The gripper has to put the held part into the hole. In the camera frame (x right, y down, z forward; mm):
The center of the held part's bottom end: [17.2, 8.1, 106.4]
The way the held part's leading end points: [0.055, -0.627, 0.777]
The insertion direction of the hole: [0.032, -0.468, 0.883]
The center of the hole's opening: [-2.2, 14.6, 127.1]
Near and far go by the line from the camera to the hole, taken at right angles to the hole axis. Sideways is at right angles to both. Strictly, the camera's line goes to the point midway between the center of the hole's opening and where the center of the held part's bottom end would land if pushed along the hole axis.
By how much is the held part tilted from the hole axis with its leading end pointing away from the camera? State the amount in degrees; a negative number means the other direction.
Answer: -11
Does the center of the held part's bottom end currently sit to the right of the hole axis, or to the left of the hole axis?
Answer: Right
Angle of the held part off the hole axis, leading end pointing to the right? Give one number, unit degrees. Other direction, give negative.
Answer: 2
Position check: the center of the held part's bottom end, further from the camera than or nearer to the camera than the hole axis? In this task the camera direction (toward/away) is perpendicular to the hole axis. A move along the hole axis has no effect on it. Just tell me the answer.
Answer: Nearer
